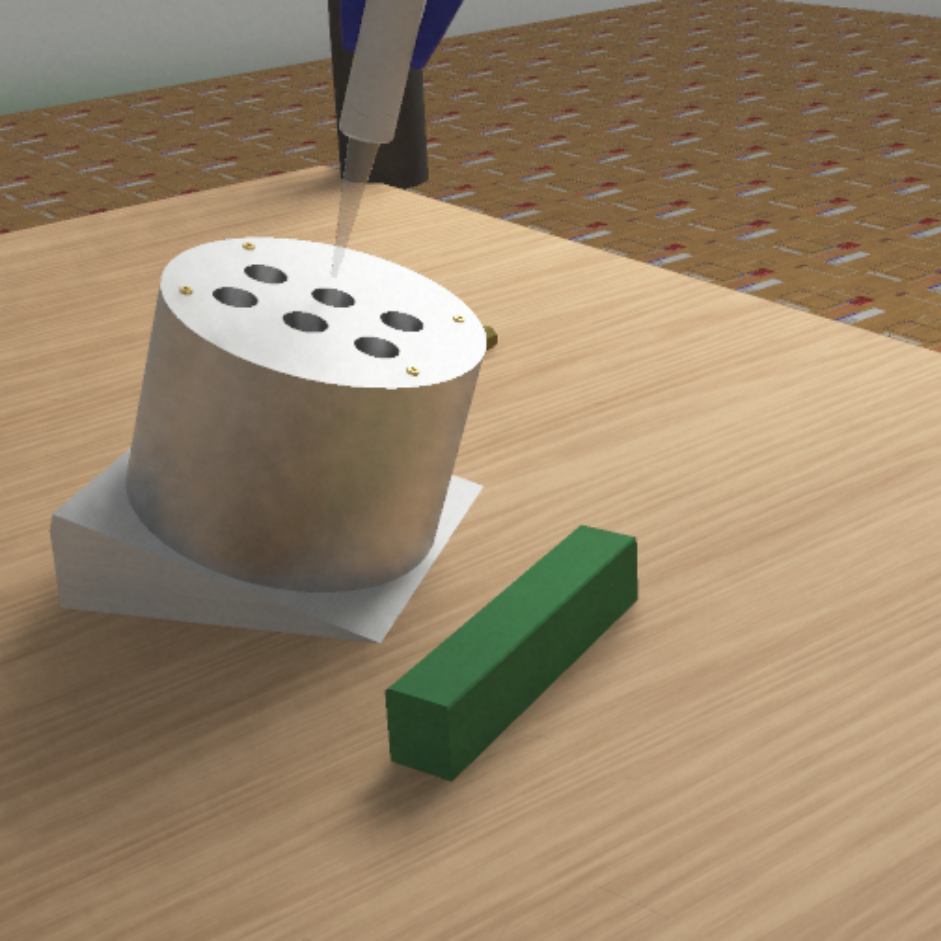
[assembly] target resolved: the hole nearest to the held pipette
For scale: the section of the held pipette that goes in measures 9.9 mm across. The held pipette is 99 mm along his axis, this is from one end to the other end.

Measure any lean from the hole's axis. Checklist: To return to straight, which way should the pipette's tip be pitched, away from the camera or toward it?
The tip should be pitched 4.1° away from the camera.
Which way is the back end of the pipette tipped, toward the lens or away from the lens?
Away from the lens
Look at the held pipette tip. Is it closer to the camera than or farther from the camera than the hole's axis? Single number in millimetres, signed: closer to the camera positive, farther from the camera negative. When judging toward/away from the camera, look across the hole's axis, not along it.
-1.1
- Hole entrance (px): (333, 297)
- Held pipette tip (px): (333, 276)
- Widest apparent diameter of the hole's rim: 45 px
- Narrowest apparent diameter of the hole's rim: 18 px
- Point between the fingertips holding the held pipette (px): (382, 55)
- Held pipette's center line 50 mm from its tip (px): (367, 126)
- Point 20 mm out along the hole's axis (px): (346, 240)
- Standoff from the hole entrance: 6.5 mm
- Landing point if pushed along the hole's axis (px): (329, 295)
